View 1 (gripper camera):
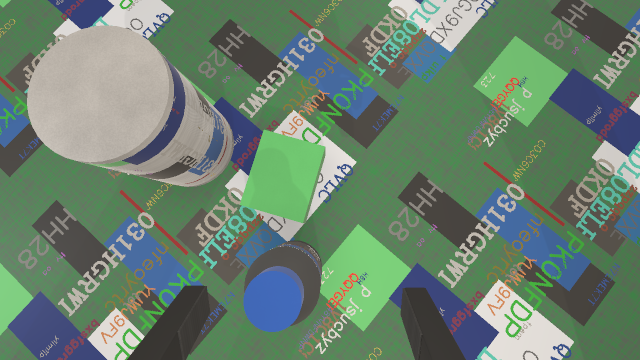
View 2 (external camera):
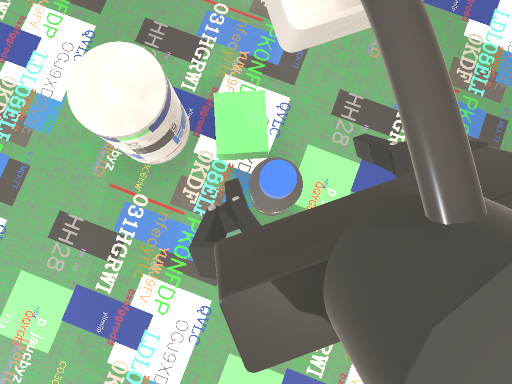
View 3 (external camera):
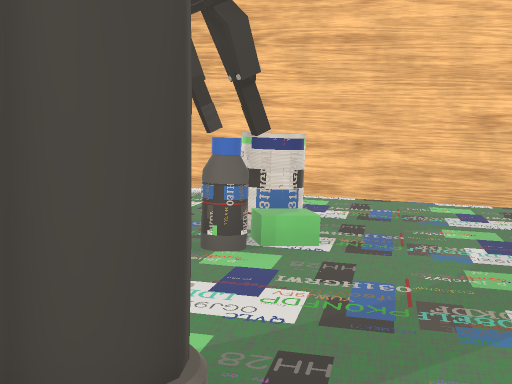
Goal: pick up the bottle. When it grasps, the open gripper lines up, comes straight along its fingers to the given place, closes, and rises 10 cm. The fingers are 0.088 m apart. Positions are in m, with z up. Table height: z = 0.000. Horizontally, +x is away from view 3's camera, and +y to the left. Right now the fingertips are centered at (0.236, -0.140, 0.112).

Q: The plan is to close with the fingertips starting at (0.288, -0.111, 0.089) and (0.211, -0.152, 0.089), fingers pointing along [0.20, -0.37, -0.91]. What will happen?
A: It's held firmly, and lifts cleanly.
